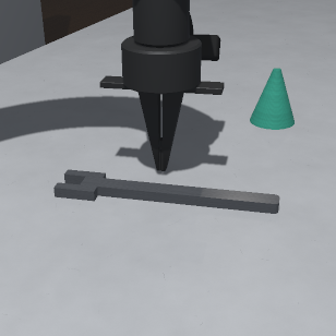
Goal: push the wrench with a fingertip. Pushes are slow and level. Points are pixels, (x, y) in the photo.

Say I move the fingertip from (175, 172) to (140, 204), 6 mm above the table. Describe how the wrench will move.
It slides along with almost no turn.
